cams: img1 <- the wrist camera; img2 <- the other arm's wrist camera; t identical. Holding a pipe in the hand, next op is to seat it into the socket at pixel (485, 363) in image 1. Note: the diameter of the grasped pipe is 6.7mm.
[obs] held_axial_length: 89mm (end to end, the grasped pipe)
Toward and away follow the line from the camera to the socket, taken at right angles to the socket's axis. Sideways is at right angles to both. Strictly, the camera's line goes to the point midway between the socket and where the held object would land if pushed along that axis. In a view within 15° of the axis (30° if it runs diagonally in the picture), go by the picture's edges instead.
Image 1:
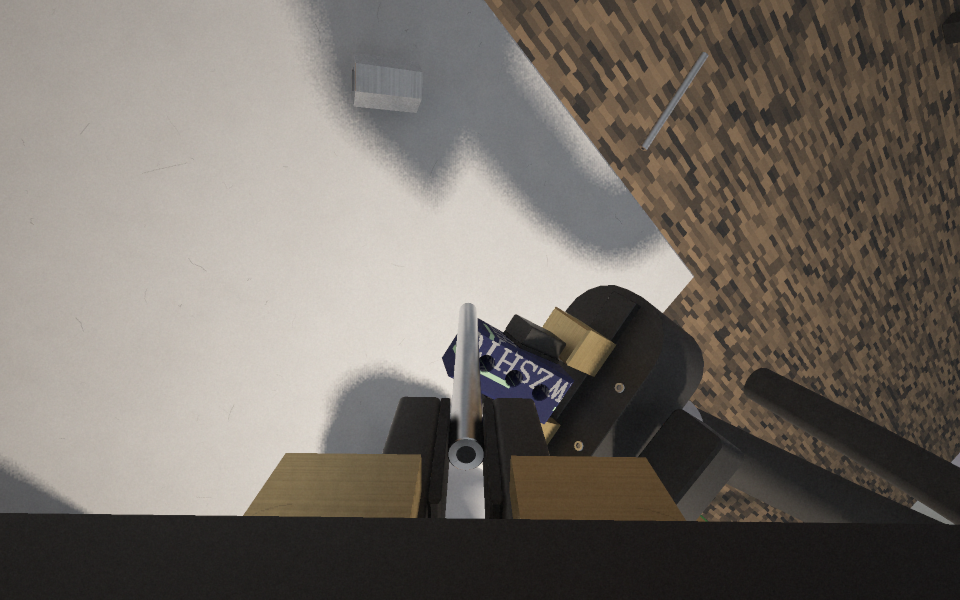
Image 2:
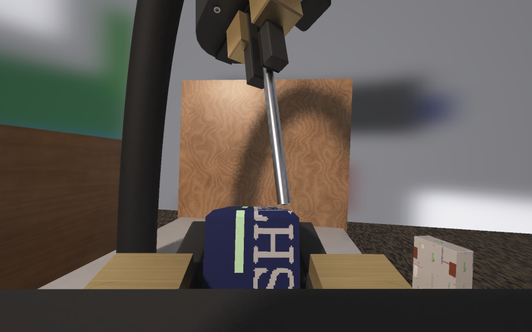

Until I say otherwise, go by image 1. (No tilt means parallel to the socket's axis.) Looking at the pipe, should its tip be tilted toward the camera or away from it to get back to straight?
toward
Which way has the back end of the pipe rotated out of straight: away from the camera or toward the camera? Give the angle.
Toward the camera, 6°
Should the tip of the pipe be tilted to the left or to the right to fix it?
The tip should be tilted to the left.
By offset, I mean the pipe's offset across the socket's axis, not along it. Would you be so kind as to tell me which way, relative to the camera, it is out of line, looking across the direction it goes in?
Toward the camera
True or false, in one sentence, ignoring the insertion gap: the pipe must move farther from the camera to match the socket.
True, it must move farther from the camera.
